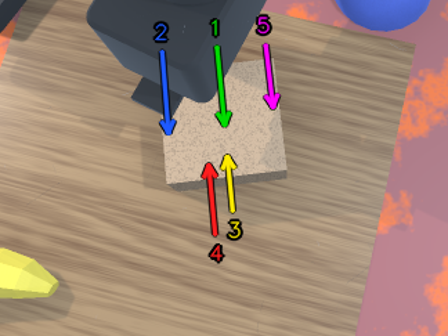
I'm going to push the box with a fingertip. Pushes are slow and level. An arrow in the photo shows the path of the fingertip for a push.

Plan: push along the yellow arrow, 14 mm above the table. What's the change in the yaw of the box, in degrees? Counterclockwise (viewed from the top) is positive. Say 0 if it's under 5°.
0
